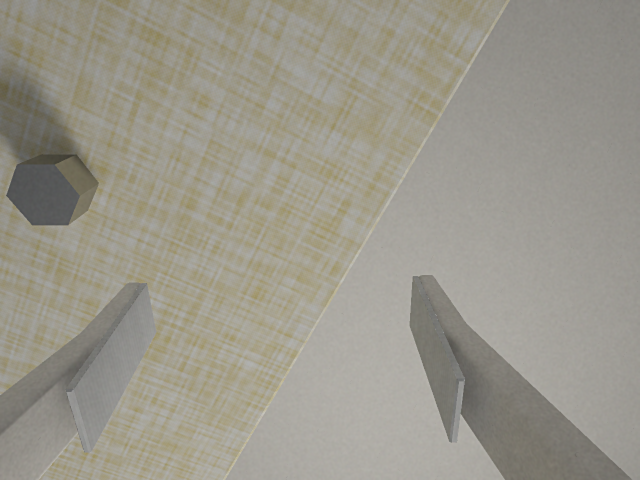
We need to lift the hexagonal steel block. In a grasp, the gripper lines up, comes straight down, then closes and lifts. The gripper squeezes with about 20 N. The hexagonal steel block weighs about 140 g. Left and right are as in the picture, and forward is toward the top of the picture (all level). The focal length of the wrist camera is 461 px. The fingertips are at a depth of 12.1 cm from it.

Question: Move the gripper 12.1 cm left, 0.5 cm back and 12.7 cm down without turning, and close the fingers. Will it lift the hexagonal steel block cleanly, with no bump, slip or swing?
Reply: Yes
